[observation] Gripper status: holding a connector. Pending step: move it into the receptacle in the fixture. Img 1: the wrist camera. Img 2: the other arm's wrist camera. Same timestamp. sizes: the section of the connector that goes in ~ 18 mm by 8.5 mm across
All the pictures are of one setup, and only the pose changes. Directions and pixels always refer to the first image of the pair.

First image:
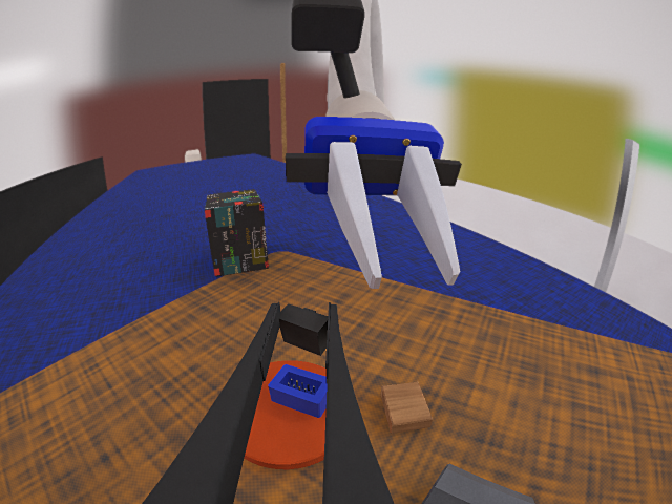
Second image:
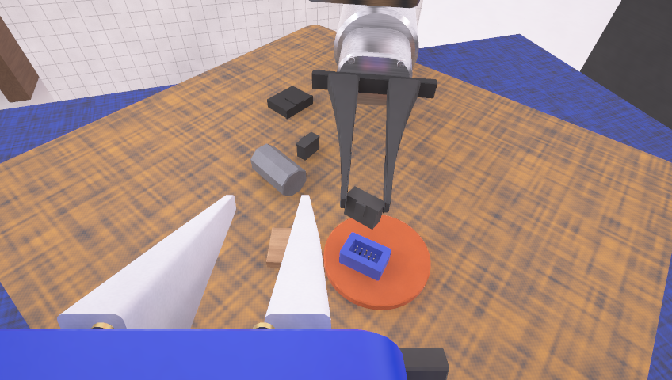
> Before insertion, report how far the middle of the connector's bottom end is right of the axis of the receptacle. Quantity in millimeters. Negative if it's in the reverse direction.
4.6

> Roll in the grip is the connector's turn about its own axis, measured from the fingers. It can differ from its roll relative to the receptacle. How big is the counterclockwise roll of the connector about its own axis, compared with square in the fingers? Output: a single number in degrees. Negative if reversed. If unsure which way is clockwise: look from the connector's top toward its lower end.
-28

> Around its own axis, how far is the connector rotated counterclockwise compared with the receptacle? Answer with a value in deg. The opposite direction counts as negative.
-7
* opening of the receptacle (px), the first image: (300, 382)
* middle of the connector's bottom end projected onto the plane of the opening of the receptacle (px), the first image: (311, 387)
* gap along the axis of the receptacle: 27.7 mm

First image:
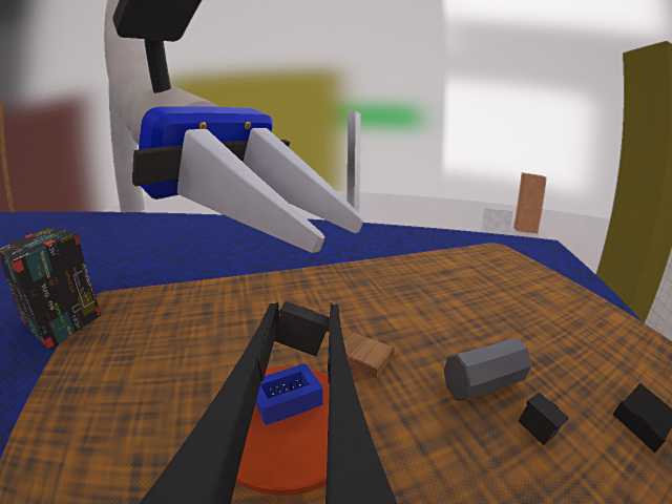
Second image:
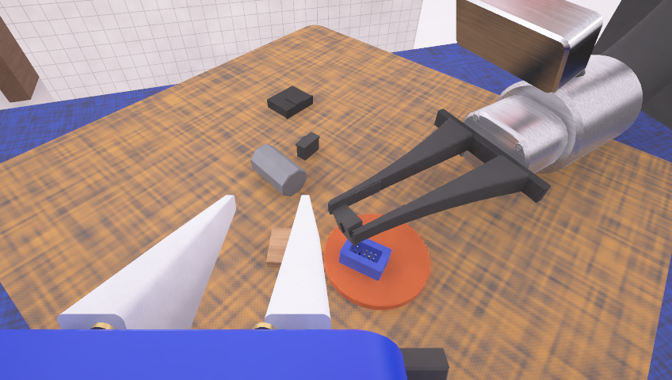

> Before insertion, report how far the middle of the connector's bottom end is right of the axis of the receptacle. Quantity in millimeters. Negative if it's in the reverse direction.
6.3

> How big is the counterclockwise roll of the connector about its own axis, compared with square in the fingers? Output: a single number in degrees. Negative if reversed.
-3

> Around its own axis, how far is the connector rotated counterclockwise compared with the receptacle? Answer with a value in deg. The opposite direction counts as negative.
-34
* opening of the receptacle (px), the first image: (284, 384)
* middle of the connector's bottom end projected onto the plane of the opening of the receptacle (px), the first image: (298, 373)
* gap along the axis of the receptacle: 16.4 mm

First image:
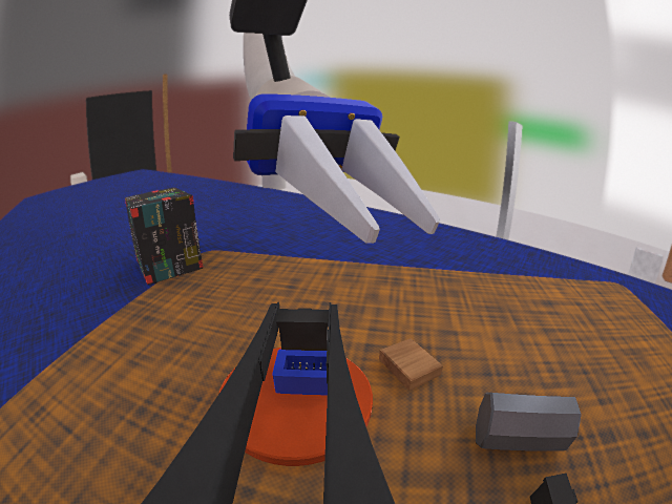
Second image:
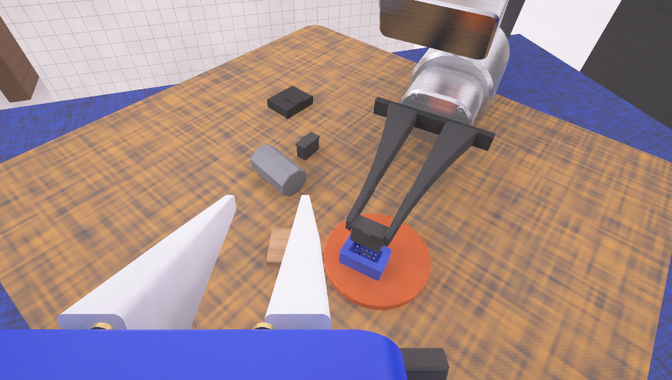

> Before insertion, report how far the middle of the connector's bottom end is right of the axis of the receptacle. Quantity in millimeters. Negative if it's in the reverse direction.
0.0

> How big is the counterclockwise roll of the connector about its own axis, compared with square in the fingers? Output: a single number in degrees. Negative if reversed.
0

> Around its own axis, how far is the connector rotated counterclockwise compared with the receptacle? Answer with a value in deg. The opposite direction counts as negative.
0
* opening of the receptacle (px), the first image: (306, 362)
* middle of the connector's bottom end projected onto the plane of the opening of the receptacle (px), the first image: (306, 362)
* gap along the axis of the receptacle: 10.2 mm

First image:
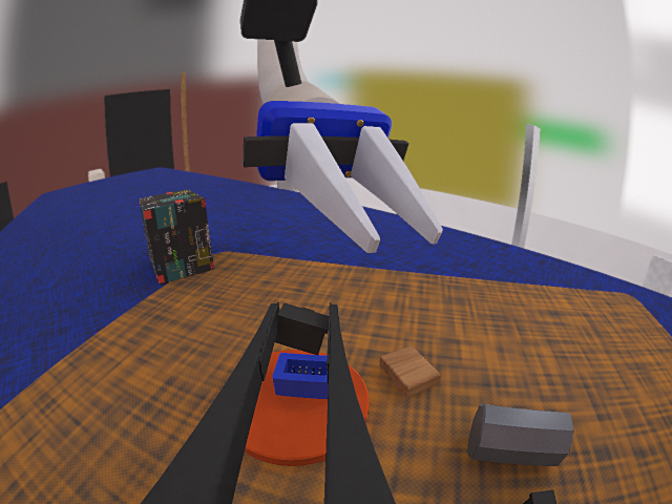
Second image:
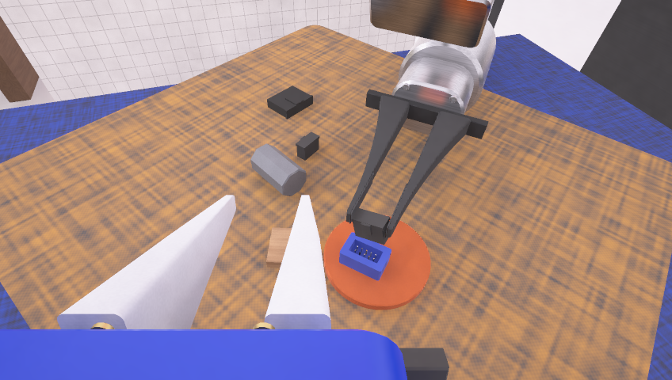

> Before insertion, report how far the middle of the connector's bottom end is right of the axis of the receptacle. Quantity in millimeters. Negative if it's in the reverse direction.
-2.4

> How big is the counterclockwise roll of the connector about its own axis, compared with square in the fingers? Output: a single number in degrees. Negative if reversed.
-7

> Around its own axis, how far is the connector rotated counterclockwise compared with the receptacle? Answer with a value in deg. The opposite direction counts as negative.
-3
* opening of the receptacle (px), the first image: (306, 367)
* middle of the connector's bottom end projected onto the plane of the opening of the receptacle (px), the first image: (300, 369)
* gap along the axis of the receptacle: 15.0 mm

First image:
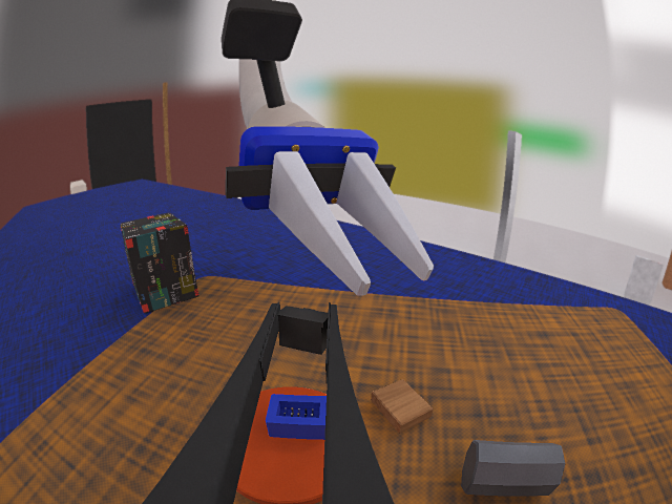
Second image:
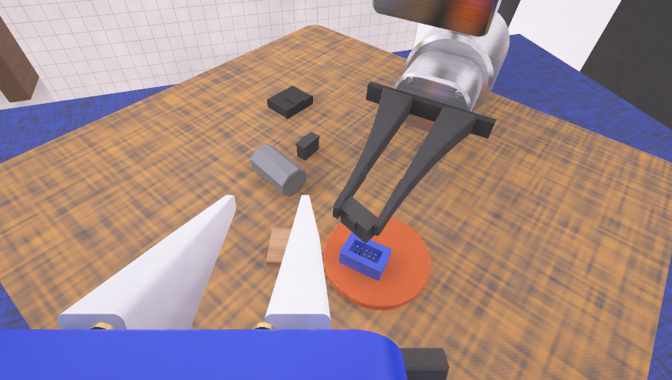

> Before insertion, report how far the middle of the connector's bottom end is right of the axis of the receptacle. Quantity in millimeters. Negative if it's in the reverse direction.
4.8

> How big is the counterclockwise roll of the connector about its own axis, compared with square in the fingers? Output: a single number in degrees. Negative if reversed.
-19

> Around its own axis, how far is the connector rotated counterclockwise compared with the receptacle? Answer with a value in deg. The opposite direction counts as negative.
-19
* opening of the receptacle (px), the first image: (298, 409)
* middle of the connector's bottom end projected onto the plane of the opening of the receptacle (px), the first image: (308, 396)
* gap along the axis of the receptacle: 30.0 mm

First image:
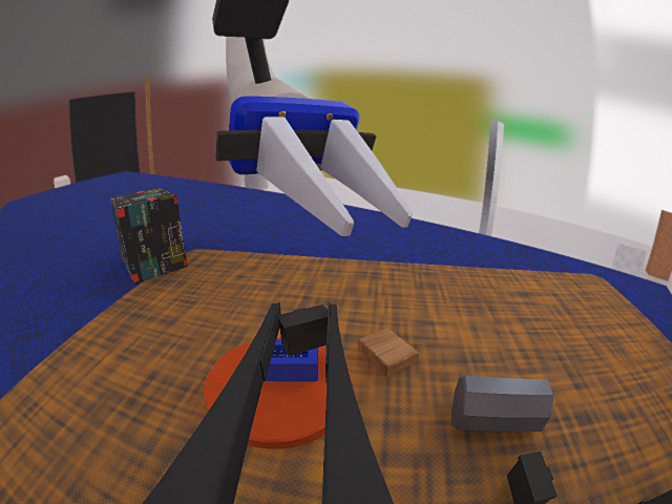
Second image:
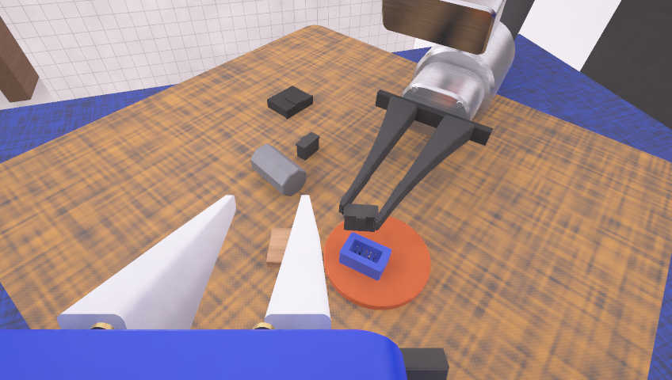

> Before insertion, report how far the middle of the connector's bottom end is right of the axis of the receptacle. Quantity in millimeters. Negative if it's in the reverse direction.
8.0

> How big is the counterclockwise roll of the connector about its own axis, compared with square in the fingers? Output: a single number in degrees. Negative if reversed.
27

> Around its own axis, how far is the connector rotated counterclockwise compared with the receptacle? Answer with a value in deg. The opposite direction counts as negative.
24
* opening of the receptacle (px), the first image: (287, 351)
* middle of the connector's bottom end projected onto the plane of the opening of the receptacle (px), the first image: (307, 362)
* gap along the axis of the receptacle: 10.1 mm
